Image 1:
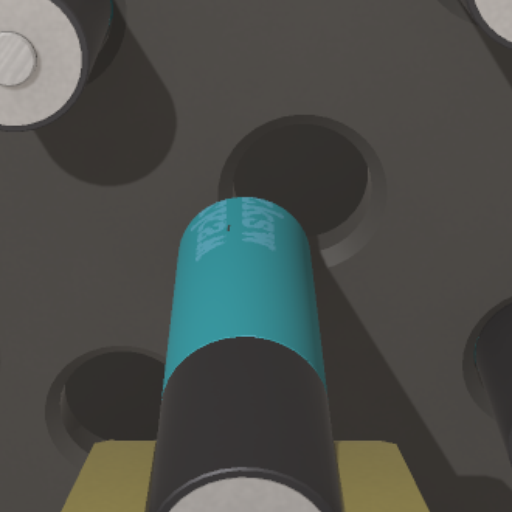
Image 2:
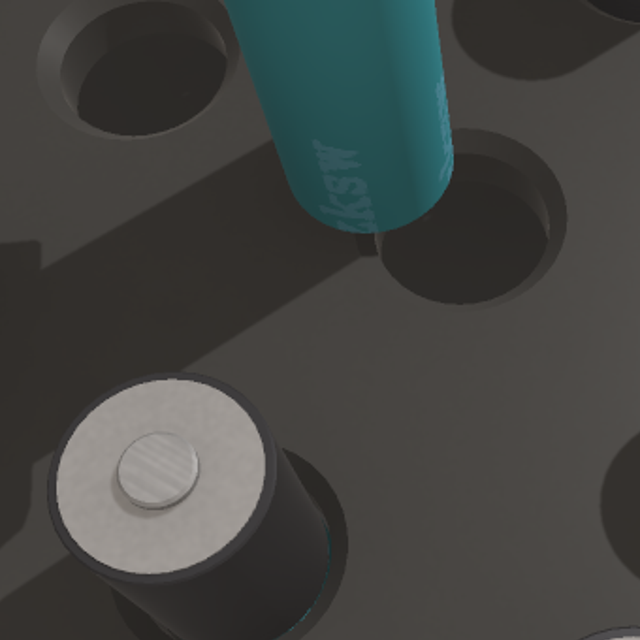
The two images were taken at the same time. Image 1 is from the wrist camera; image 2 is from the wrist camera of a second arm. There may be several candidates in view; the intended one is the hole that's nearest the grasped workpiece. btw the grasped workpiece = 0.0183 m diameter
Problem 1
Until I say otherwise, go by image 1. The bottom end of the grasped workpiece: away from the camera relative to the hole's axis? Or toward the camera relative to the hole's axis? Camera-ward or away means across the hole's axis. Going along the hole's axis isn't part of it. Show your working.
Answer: Image 1: leading end at [244, 257], hole at [302, 194]
Image 2: leading end at [370, 163], hole at [460, 217]
Let g be the gap along the axis, d the offset away from image 1's camera, and s the offset to the right in image 1
s ≈ -8.4 mm
In image 1 it looks 7.6 mm out along the axis: 0.37 g + 0.93 d + 0.06 s = 7.6
In image 2 it looks 6.9 mm out along the axis: 0.54 g - 0.03 d - 0.84 s = 6.9
Solving: g = 0.2 mm, d = 8.6 mm
=> Away
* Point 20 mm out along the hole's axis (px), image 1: [309, 256]
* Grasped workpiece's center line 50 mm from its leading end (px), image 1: [244, 462]
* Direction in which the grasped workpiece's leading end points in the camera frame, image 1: [0.02, -0.34, 0.94]
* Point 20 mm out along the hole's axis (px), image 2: [445, 99]
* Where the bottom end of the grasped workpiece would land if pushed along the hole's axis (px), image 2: [370, 163]
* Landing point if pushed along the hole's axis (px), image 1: [244, 256]
